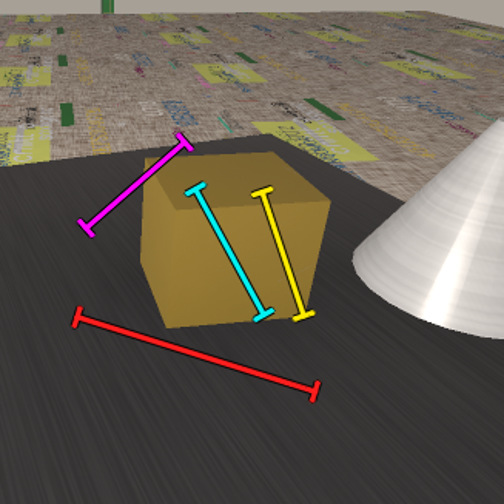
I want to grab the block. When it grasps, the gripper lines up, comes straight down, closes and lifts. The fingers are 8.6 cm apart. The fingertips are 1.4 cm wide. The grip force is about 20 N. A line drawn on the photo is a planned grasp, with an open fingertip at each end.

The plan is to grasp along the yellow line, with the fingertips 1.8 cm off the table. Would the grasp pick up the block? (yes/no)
yes
